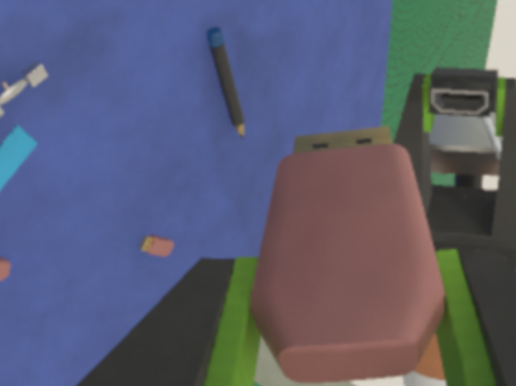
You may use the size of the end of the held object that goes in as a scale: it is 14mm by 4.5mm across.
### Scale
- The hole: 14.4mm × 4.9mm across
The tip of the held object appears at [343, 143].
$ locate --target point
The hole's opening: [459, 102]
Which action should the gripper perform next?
Tilt the held object's back end 20 deg to the left and 8 deg toward the top of the picture, pivoting on its tip. Turn it 5 deg clockwise, as seen from its back end. Shift the held object 11.1 mm to the right and 8.8 mm toward the bottom of the picture. Then push it straight in.
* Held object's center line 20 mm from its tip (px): [345, 223]
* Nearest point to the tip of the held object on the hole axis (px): [412, 206]
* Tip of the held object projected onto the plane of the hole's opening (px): [421, 68]
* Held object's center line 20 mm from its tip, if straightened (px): [286, 196]
